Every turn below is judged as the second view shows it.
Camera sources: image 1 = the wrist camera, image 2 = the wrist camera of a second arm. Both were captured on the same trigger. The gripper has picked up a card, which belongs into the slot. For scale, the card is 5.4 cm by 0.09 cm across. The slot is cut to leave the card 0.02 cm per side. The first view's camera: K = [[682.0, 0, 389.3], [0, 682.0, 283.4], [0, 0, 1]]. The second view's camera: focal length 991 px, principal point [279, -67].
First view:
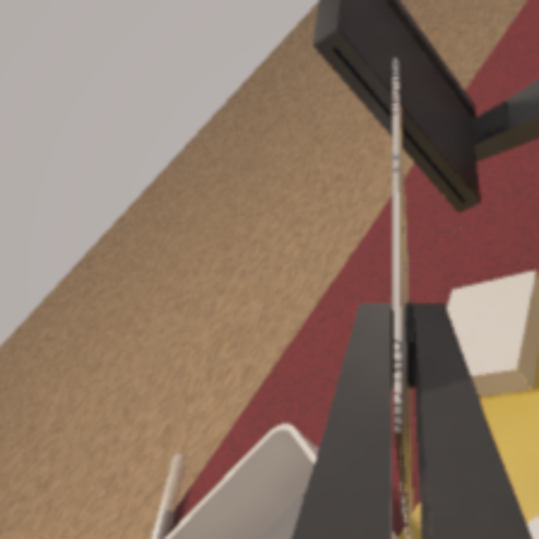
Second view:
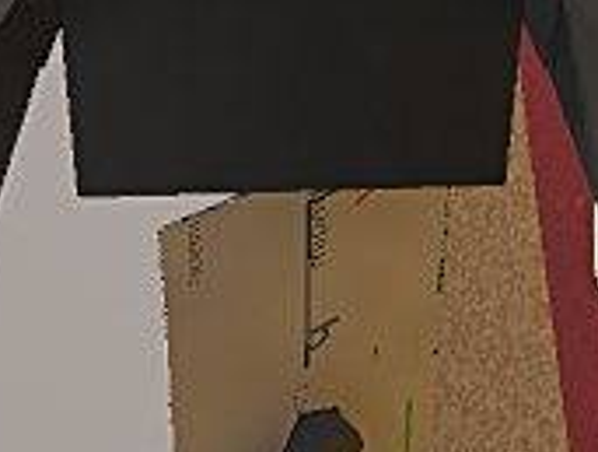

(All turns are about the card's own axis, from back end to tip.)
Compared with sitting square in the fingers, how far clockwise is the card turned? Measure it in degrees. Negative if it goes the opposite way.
3
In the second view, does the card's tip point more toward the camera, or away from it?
Toward
